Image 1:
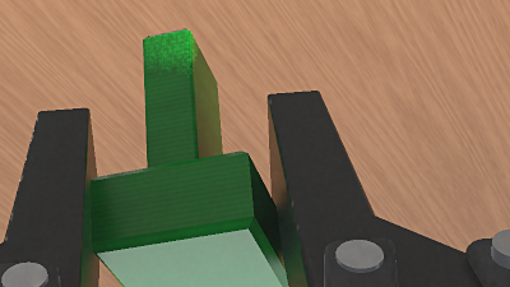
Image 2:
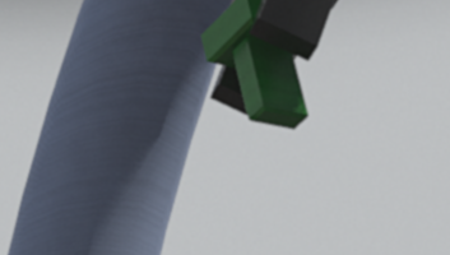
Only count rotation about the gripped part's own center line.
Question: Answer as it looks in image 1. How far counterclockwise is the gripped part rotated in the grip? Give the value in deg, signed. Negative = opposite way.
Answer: 14
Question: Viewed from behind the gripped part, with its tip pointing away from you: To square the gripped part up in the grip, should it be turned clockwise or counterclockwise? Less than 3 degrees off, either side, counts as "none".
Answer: Clockwise
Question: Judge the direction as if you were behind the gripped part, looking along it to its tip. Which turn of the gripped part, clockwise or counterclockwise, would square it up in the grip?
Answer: Clockwise
